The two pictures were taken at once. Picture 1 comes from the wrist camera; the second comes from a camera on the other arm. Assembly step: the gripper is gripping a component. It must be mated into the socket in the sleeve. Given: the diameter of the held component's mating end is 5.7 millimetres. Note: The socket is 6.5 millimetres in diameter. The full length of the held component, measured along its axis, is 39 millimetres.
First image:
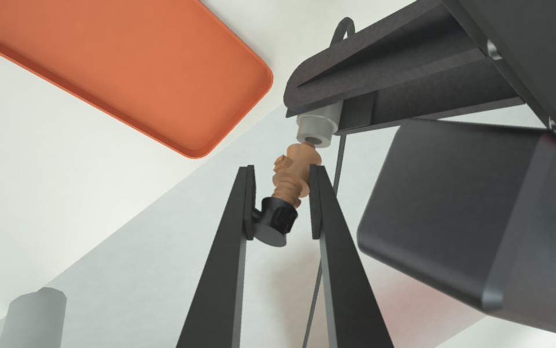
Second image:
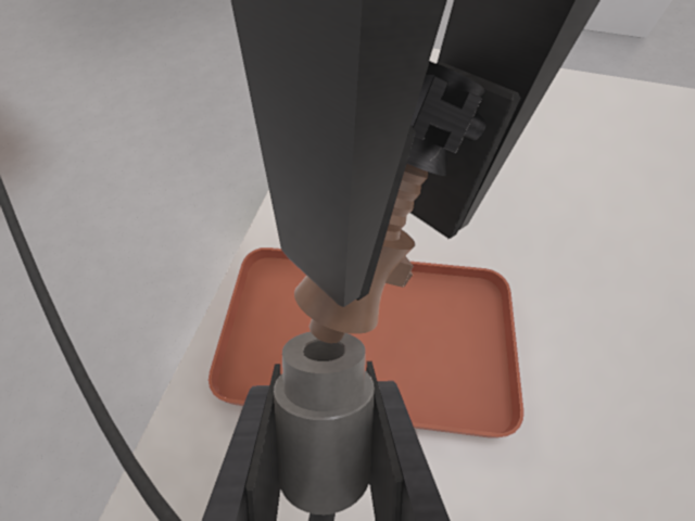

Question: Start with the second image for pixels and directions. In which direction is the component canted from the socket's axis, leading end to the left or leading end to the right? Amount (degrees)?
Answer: 19 degrees left
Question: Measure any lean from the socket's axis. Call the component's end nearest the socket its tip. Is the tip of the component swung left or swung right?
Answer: It's swung left.
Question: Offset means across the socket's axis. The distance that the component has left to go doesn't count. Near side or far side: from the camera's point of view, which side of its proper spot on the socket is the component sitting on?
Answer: Far side
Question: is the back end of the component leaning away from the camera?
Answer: no
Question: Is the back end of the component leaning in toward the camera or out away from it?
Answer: toward
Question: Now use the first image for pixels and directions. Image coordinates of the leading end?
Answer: [308, 146]
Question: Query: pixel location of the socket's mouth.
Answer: [313, 140]
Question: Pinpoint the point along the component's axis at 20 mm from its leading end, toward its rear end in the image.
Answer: [289, 188]
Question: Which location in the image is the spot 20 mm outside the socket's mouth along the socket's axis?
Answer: [302, 192]
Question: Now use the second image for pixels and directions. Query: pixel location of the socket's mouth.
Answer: [324, 349]
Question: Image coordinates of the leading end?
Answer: [325, 331]
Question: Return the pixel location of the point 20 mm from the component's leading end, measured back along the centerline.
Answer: [373, 217]
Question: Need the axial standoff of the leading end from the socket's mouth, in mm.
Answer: 2.2
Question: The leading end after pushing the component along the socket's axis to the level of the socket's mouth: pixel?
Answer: [325, 344]
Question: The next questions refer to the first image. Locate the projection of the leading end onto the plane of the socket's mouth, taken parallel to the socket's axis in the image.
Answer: [309, 141]
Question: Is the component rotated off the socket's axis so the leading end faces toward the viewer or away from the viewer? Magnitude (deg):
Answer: 19 degrees away
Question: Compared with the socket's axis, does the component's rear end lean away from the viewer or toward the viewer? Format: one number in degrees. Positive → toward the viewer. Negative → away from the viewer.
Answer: 19
